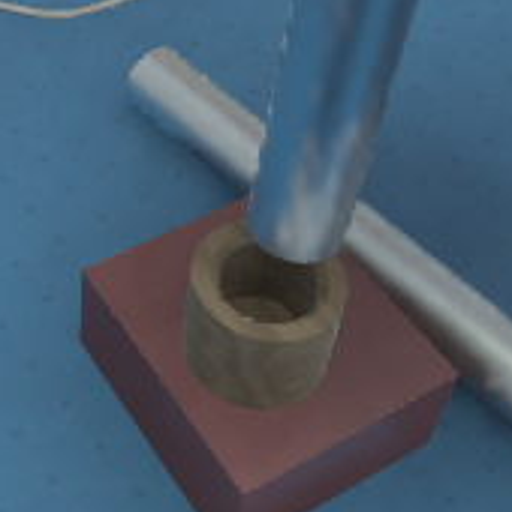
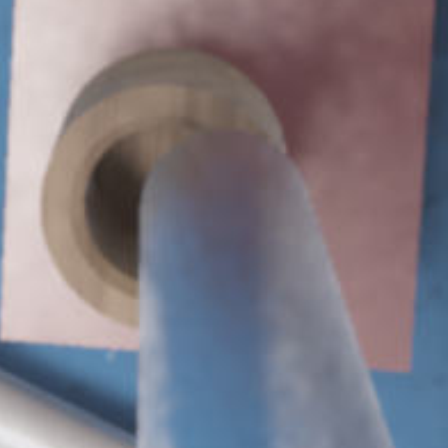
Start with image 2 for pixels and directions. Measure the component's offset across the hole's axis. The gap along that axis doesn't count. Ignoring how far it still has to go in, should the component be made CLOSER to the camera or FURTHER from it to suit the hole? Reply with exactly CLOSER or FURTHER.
FURTHER
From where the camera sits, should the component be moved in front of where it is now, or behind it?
behind
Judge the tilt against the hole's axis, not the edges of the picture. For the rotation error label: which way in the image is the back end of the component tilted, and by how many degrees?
Right, 2°
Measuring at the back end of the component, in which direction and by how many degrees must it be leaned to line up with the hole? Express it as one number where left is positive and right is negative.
+2°
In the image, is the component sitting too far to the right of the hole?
Yes
